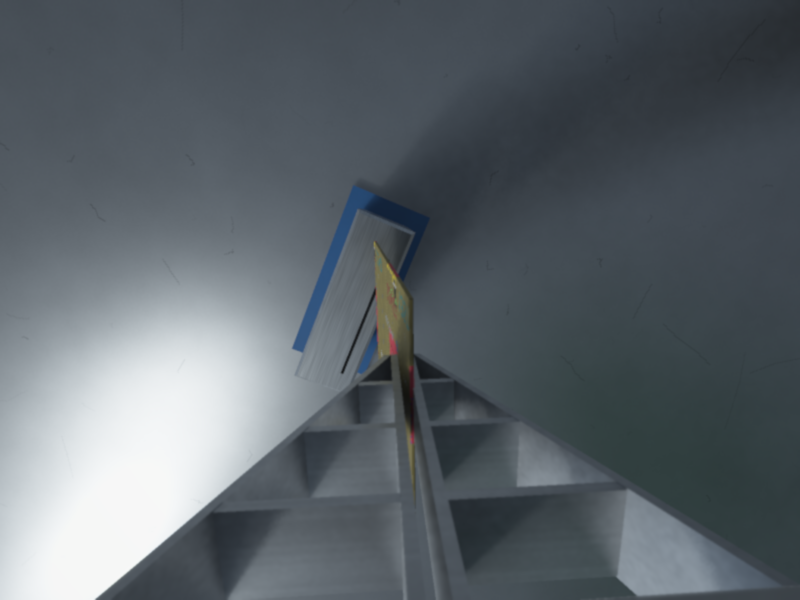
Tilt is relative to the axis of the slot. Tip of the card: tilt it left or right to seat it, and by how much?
Right by 5°
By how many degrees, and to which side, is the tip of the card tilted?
5° to the left
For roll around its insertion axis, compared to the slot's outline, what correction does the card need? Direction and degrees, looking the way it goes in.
Clockwise 24°
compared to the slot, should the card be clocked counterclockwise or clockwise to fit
clockwise
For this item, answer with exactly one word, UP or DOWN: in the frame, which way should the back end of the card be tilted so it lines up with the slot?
UP
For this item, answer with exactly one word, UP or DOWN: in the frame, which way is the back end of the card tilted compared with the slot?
DOWN
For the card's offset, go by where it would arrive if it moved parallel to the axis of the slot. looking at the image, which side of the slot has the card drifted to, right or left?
right
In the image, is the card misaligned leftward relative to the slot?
No
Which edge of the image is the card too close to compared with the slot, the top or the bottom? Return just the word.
top
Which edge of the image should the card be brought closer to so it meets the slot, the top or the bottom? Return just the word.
bottom
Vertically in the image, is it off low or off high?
High
